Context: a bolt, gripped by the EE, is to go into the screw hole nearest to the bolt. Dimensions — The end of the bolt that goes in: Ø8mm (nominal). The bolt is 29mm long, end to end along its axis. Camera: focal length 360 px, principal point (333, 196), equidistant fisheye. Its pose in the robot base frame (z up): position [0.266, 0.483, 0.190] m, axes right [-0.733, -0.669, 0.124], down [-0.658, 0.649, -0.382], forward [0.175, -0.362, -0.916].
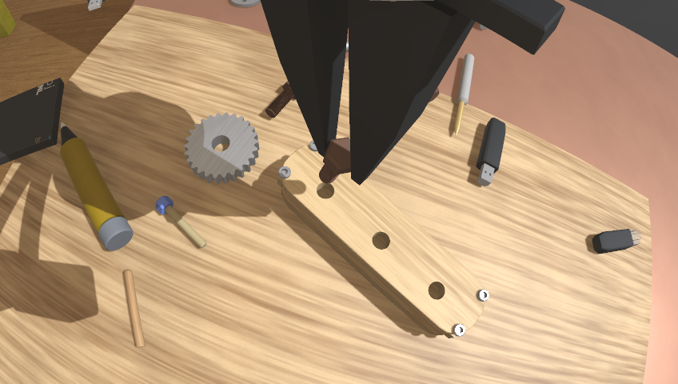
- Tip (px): (327, 175)
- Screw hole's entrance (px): (325, 190)
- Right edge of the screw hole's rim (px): (334, 192)
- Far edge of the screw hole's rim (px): (327, 182)
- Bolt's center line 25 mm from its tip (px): (341, 156)
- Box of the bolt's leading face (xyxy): [318, 167, 335, 183]
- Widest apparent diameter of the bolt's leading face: 17 px
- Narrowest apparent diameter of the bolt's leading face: 15 px
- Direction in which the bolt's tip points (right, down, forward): [-0.24, 0.25, 0.94]
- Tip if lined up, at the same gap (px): (329, 173)
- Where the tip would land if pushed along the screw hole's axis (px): (322, 192)
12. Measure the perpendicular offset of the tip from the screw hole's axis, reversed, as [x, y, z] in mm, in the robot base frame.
[0.0, -1.8, 0.0]
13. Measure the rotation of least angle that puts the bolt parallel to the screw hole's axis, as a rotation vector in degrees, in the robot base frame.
[1, 10, 0]
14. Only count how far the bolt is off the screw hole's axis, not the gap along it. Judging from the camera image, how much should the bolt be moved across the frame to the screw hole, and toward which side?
0.9 mm toward the right
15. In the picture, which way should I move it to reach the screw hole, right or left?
right
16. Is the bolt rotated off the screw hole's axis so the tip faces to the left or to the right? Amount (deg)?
Left, 8°
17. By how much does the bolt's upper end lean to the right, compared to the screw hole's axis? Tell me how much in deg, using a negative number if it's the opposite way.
8
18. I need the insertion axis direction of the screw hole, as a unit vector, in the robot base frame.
[0.00, 0.00, -1.00]
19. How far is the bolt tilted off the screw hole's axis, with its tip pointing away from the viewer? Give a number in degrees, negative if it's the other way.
6
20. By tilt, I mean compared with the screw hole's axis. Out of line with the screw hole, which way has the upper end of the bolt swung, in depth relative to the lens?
Toward the lens
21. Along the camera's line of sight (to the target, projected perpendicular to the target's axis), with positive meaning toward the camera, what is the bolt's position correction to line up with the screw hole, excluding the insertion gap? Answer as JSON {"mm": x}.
{"mm": -1.6}
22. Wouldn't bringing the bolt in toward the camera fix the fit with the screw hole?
No
